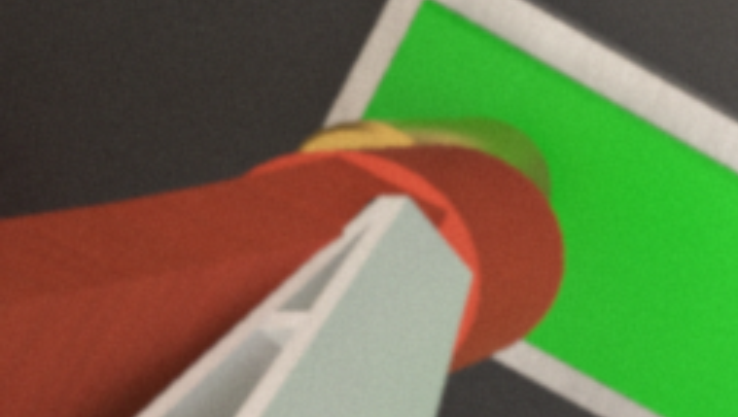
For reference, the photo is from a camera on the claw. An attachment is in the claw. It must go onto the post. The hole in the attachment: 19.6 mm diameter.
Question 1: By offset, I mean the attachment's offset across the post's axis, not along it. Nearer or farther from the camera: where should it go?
farther
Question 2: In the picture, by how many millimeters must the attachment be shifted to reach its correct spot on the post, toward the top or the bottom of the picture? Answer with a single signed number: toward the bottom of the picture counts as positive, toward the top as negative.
-8.2 mm
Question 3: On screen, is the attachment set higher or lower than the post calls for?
lower
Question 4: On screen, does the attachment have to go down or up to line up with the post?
Up
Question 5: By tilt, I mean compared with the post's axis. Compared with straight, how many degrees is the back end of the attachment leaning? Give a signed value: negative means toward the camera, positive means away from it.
-7°
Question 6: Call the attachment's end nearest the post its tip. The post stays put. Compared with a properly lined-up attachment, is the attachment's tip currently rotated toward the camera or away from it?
The tip is rotated 7° away from the camera.
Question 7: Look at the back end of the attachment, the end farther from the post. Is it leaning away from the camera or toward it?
Toward it
